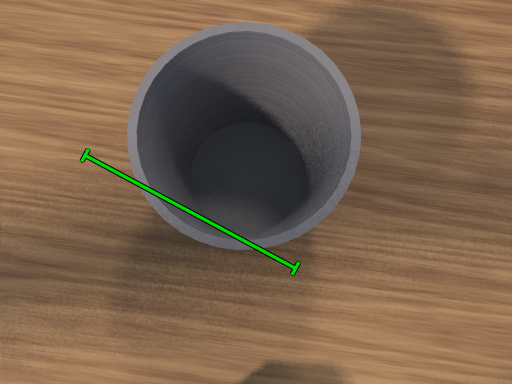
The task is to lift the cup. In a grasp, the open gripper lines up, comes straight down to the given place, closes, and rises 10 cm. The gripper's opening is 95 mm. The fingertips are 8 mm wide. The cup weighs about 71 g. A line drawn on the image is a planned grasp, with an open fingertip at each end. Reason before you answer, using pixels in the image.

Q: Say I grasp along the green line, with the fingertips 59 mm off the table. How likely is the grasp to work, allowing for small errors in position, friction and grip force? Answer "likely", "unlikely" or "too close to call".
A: Open fingertips: (85, 155) and (295, 268)
Way in: clear.
The fingers overlap it by 29 mm from their tips.
They meet a corner or a slope.
That's too steep for friction to hold.
Answer: unlikely
